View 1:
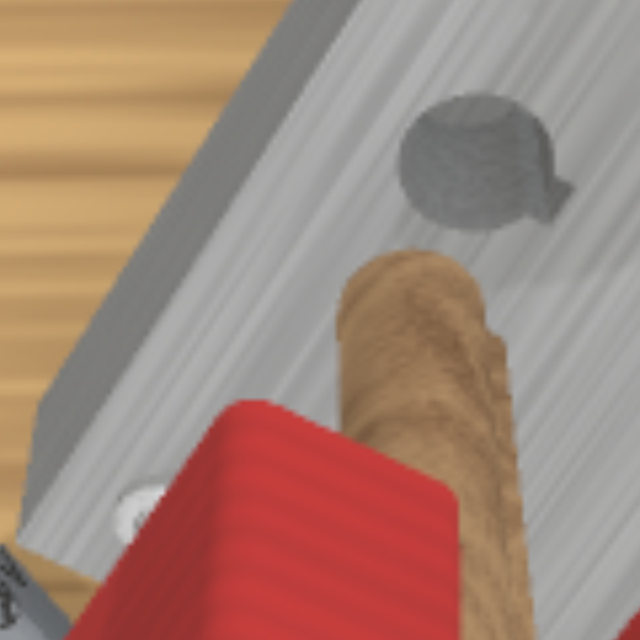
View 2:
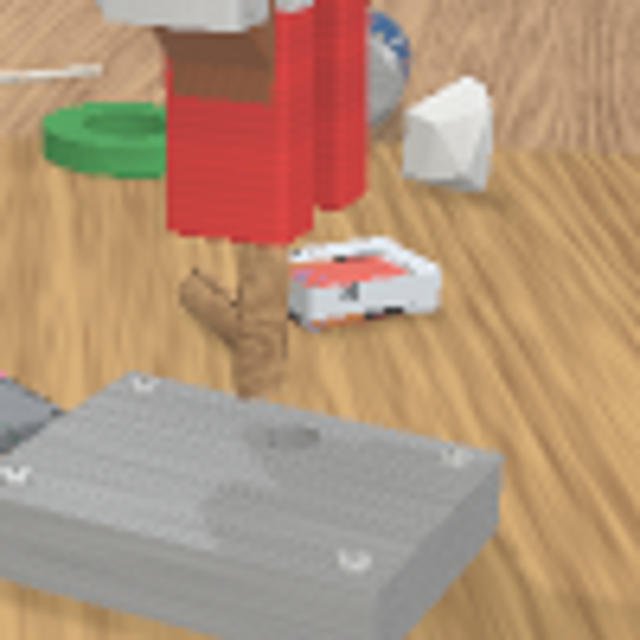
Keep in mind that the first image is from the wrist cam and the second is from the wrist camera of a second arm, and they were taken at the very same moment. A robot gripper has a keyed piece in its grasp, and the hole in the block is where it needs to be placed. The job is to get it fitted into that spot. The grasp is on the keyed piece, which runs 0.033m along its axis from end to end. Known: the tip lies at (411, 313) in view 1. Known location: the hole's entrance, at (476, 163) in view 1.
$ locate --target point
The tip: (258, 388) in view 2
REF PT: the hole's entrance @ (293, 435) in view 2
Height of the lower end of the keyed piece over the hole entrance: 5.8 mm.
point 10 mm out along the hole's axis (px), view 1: (486, 273)
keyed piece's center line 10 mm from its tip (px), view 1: (417, 437)
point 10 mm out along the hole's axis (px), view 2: (296, 371)
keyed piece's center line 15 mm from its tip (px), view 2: (263, 290)
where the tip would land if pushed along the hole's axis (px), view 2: (256, 425)
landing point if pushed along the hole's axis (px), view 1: (408, 249)

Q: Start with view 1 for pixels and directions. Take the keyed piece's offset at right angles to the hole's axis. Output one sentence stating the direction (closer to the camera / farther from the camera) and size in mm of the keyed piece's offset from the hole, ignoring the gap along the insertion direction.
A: The keyed piece is 4.7 mm farther from the camera.

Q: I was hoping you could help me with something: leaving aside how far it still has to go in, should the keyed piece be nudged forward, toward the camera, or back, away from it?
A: forward

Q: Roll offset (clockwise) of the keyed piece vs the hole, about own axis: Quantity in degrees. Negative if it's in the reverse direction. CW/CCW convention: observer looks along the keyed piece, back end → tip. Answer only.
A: 0

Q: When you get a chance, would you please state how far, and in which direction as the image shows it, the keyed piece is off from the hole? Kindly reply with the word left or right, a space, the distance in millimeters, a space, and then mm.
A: left 3.8 mm

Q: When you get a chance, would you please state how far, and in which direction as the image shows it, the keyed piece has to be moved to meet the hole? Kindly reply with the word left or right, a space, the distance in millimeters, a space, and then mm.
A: right 3.8 mm
